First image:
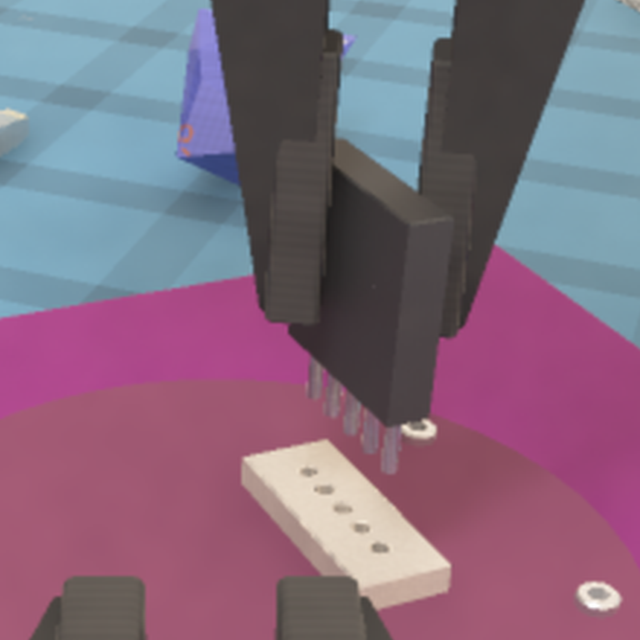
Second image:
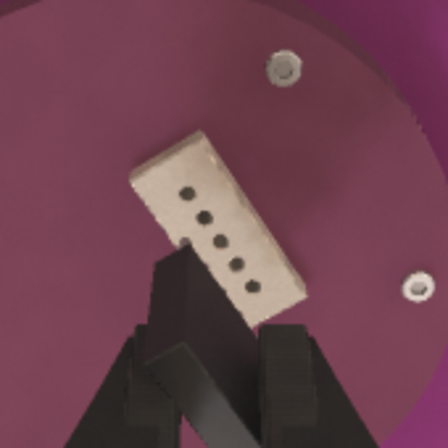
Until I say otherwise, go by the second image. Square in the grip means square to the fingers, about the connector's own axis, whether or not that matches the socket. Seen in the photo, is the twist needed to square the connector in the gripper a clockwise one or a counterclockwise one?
It's a clockwise twist.
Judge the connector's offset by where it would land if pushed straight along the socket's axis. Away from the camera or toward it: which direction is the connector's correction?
Toward the camera.
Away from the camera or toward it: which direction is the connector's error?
Away from the camera.
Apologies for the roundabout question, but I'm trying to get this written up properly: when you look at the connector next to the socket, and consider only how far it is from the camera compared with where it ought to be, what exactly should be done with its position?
Move it closer to the camera
